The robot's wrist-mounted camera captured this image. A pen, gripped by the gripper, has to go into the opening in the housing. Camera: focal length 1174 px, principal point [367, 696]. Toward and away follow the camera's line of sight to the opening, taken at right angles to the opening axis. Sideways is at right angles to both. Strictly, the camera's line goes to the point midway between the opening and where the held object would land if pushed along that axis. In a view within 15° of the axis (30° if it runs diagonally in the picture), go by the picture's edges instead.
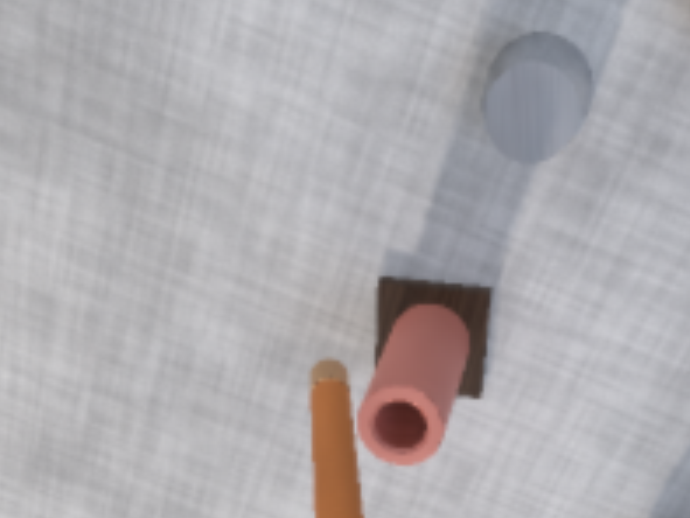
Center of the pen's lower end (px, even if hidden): [328, 376]
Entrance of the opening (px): [399, 427]
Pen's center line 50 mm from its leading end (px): [336, 477]
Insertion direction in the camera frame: [0.19, -0.65, 0.73]
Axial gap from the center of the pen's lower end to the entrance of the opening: 0.9 cm
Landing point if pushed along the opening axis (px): [338, 357]
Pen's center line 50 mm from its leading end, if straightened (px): [270, 497]

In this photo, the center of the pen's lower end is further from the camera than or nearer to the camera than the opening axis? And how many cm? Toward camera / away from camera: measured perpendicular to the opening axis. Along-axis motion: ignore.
Nearer, 1.0 cm

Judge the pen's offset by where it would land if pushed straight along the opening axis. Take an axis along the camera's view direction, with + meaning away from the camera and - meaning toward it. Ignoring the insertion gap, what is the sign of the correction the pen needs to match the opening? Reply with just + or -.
+

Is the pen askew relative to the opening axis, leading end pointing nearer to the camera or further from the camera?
Further

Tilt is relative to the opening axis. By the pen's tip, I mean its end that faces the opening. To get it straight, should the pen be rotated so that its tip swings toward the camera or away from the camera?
Toward the camera

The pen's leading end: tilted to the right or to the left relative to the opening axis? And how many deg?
Left, 11.2°

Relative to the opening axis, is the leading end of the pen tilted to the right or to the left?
Left
